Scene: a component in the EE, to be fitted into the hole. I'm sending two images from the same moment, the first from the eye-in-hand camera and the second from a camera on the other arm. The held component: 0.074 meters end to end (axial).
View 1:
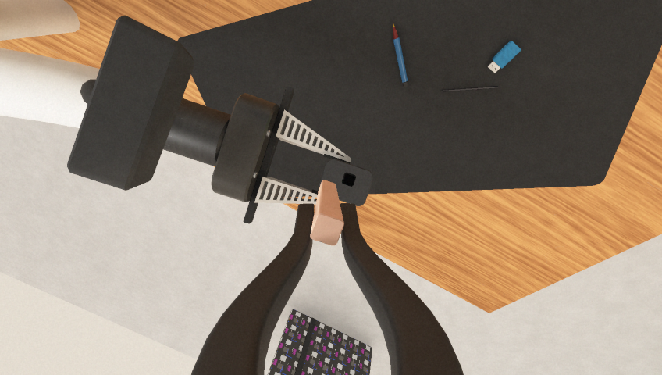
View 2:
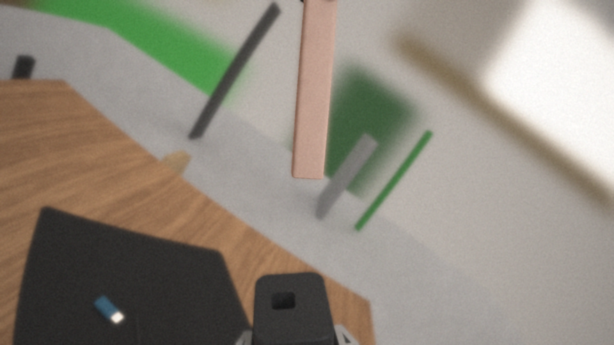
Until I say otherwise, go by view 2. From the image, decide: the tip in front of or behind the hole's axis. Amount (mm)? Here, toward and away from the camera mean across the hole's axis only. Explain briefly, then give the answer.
Tip at [306, 175], hole at [283, 300]
Gap along the axis ≈ 56.8 mm
Pushed straight in, it lands at [309, 316]
Its miss has a component of 16.9 px toward the viewer
Scale that way ≈ 1.85 px/mm
Offset = 16.9 / 1.85 = 9.1 mm
Answer: 9.1 mm in front

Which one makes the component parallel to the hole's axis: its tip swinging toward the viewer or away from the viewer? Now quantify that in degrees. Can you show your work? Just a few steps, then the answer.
If it were straight, the component would be seen about 68° from end-on
It's seen about 76° from end-on
Its back end leans 76 - 68 = 8° away from the viewer, so its tip points toward the viewer
Answer: 8° away

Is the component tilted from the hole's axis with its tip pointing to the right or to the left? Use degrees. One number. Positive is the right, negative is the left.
-6

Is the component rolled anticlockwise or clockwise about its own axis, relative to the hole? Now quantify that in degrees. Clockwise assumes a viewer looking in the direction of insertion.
1° clockwise

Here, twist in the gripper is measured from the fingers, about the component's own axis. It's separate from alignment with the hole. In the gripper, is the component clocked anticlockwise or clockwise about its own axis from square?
Clockwise
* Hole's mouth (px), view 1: [348, 179]
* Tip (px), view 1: [327, 188]
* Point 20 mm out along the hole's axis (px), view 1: [348, 179]
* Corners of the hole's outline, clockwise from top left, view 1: [345, 171], [356, 175], [352, 187], [341, 183]
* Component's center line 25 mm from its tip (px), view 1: [327, 197]
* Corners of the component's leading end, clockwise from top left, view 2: [290, 170], [319, 172], [323, 180], [291, 178]
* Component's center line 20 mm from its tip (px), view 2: [312, 102]
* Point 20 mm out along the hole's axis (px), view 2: [279, 262]
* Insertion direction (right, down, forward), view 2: [0.02, 0.93, 0.37]
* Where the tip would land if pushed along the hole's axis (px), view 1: [333, 187]

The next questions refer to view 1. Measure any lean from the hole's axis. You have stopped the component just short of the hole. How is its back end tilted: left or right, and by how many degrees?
Right, 5°
